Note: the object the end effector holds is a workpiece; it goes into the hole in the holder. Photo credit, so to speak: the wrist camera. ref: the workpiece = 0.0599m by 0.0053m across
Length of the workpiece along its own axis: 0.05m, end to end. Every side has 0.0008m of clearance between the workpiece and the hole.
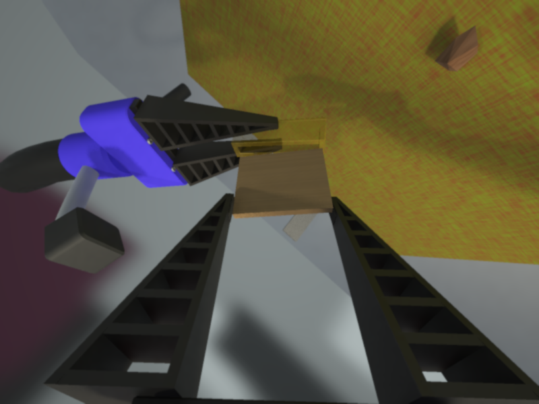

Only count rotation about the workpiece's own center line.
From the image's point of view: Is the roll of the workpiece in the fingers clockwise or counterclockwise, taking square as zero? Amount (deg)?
10 degrees counterclockwise
